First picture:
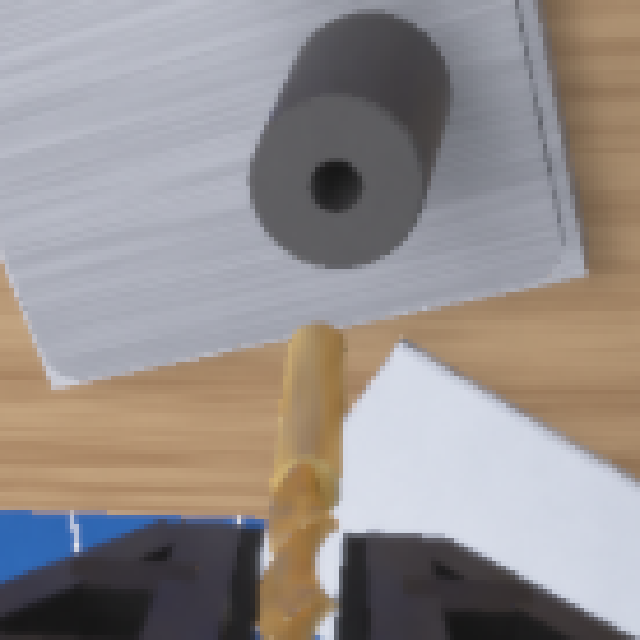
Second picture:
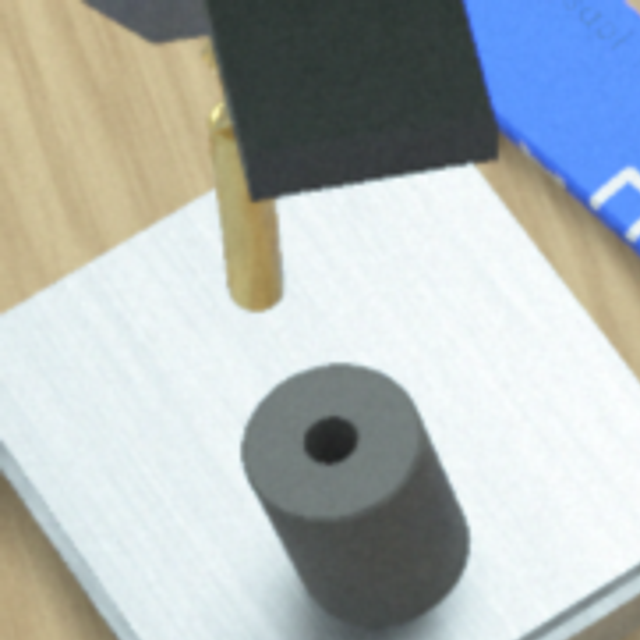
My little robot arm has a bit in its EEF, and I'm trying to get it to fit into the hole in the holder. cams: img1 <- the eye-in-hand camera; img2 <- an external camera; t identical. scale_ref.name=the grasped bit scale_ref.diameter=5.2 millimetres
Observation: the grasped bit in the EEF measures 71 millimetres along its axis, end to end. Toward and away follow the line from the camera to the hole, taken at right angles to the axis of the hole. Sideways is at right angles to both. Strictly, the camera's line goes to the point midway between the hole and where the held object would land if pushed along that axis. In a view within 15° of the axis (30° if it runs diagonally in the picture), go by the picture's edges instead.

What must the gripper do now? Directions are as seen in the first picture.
Tilt the bit's tail end 4° left and 12° farther from the camera, pivoting on its leading end. Move the bit 3.3 mm left and 1.5 mm farther from the camera. Then guide it straight in.
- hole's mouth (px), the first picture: (336, 186)
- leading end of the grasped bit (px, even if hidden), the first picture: (317, 349)
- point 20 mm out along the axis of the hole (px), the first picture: (303, 278)
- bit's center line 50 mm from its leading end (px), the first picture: (297, 602)
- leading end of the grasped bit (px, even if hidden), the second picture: (256, 290)
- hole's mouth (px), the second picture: (330, 440)
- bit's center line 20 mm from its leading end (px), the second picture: (245, 186)
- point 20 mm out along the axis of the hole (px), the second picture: (280, 337)
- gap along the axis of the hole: 34.1 mm
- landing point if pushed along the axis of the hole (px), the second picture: (344, 469)
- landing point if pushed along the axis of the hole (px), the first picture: (371, 183)
